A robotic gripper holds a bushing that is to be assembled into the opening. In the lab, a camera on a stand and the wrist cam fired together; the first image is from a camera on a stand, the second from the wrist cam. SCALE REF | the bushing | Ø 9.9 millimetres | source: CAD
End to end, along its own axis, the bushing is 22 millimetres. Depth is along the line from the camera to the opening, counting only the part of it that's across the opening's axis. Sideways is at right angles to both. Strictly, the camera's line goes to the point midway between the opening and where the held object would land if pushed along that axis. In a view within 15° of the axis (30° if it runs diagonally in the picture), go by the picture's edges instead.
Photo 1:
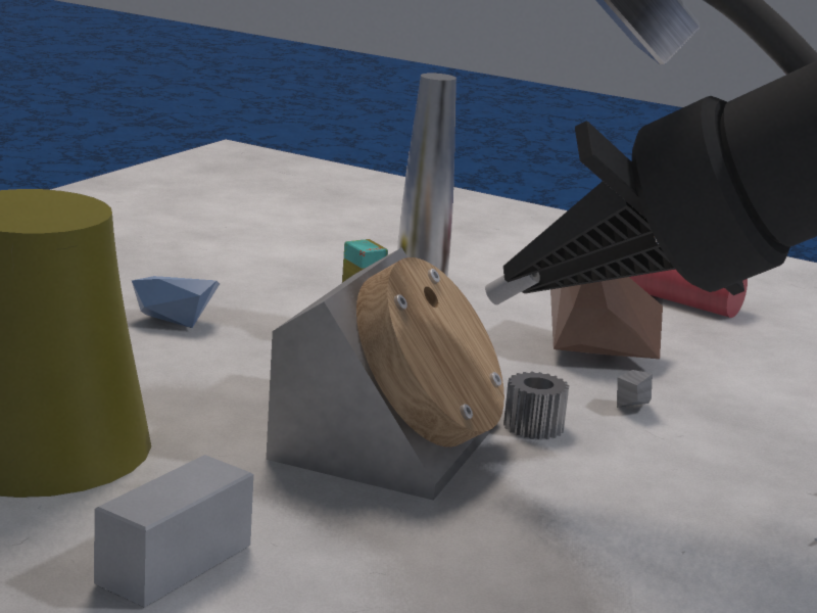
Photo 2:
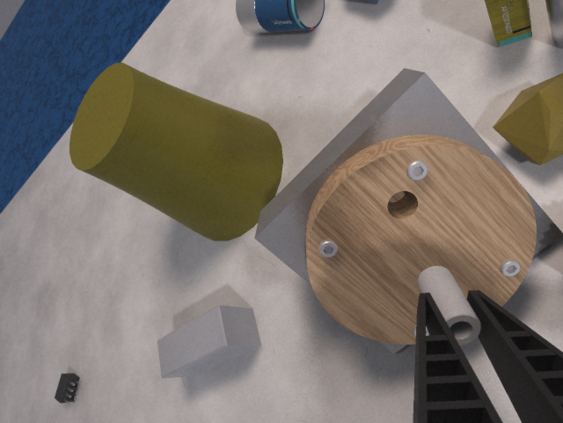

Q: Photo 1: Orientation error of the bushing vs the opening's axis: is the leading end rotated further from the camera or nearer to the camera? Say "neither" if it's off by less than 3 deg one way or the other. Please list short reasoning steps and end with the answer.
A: If it were straight, the bushing would be seen about 66° from end-on
It's seen about 65° from end-on
Its rear end leans 66 - 65 = 1° nearer to the camera, so its leading end points further from the camera
So: neither
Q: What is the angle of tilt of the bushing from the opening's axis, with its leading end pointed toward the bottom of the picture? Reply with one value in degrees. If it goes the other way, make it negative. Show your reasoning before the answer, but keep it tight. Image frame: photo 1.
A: Leading end at (492, 294)
10 mm back along its center line: (510, 284)
If it were straight, that would be at (511, 284)
The difference has a component of 0.4 px toward the top of the picture
At about 2.35 px/mm, that's 0.4 / 2.35 = 0.2 mm
Its rear end leans asin(0.2 / 10) = 1° that way, so its leading end points toward the bottom of the picture
So: 1
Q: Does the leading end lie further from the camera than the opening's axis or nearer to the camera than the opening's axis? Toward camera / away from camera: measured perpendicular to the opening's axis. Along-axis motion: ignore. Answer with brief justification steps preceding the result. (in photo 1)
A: Photo 1: leading end at (492, 294), opening at (431, 297)
Photo 2: leading end at (434, 280), opening at (402, 205)
Let g be the gap along the axis, d the offset away from photo 1's camera, and s the offset downward in photo 1
s ≈ 11.8 mm
In photo 1 it looks 23.4 mm out along the axis: 0.9 g + 0.43 d = 23.4
In photo 2 it looks -4.1 mm across the axis (right is positive): 1.0 d + 0.09 s = -4.1
Solving: g = 28.5 mm, d = -5.2 mm
So: nearer
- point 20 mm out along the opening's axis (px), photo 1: (467, 277)
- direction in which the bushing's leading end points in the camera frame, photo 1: [-0.76, 0.44, 0.48]
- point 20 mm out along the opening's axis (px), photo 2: (419, 230)
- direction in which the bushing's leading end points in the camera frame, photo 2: [0.06, -0.42, 0.91]
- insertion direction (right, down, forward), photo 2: [0.02, -0.41, 0.91]
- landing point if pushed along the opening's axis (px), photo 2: (409, 236)
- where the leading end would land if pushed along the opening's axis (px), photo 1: (439, 323)
